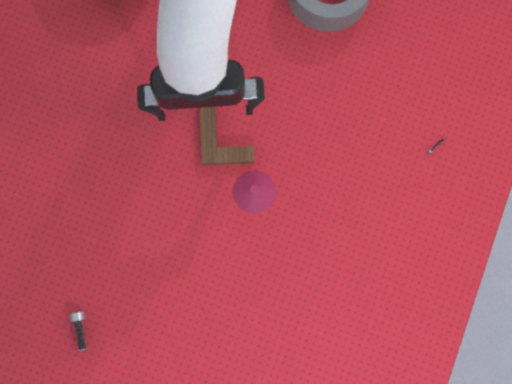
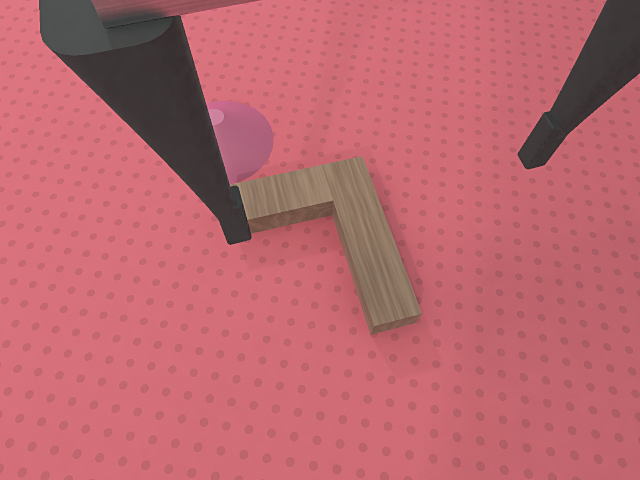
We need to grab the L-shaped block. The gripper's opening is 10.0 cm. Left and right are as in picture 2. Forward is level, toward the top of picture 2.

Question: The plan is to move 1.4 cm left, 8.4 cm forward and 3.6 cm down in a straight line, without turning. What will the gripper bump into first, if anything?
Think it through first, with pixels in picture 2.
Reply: Path of the gripper's tip: (390, 194) to (340, 89)
Height above the table: 6.2 cm to 2.6 cm
Nothing is in the way.
Answer: Nothing
